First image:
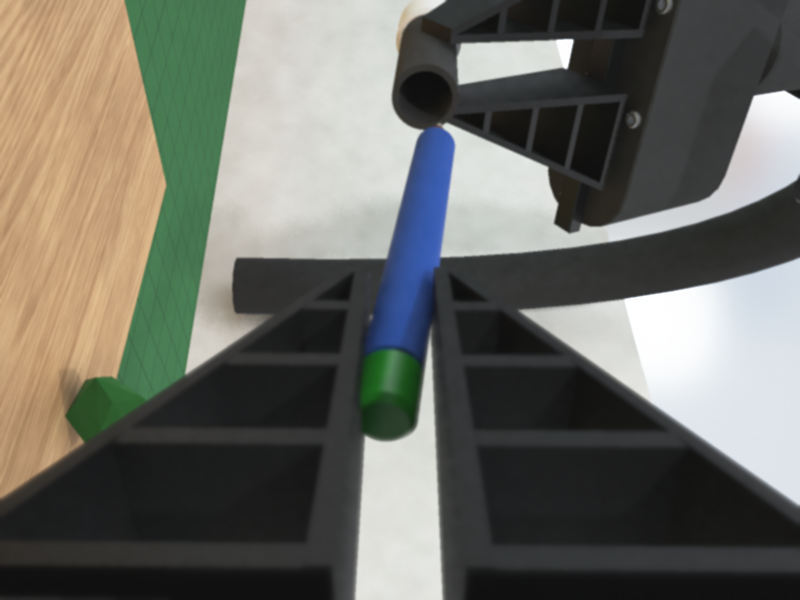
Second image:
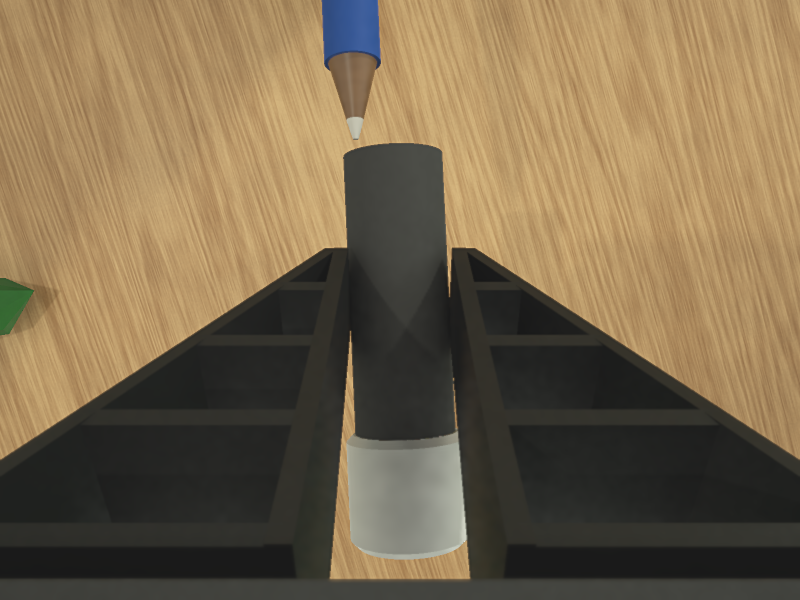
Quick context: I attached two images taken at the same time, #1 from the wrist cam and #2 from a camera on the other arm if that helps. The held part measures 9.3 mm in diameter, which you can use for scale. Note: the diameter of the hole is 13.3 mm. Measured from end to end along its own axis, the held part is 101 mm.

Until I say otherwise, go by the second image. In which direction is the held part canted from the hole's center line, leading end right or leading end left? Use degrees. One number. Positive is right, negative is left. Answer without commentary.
0.0
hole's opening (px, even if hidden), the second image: (392, 155)
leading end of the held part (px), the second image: (355, 139)
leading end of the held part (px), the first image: (439, 125)
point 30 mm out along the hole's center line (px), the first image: (422, 148)

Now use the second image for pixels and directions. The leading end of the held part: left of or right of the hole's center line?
left
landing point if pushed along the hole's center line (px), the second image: (356, 151)
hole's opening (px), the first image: (425, 98)

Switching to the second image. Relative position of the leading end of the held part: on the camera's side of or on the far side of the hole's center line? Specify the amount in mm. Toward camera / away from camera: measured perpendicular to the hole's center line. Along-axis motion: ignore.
camera's side, 4 mm

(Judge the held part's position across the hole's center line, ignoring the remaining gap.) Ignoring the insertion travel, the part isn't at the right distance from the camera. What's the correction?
Move it farther from the camera.
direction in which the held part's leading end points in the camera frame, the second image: [0.05, 0.99, -0.10]

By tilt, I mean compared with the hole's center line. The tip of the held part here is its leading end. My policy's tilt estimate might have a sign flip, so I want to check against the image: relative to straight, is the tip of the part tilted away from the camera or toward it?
The tip is tilted toward the camera.

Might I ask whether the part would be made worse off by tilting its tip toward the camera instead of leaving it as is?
Yes
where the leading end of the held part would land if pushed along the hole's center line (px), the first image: (439, 122)
